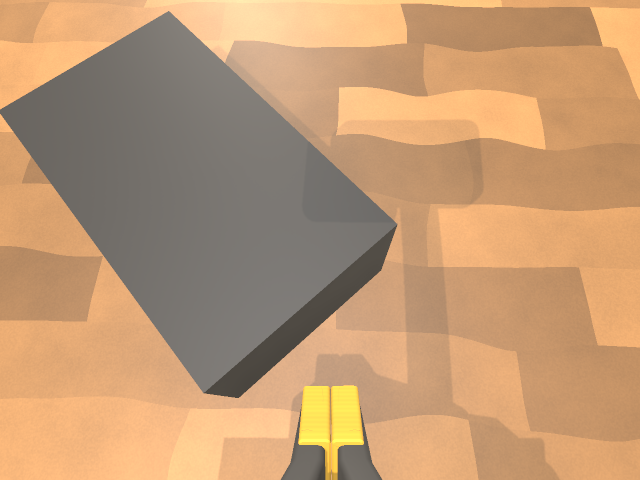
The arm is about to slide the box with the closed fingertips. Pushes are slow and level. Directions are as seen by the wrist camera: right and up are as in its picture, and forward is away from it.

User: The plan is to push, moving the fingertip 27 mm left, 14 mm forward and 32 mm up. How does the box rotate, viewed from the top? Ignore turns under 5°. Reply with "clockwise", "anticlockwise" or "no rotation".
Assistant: no rotation

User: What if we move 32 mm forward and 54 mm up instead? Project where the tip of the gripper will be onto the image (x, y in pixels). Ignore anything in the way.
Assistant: [328, 254]

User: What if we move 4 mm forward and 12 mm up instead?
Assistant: [330, 380]

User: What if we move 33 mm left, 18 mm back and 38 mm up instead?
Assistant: [219, 315]

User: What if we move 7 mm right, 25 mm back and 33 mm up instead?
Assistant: [359, 340]
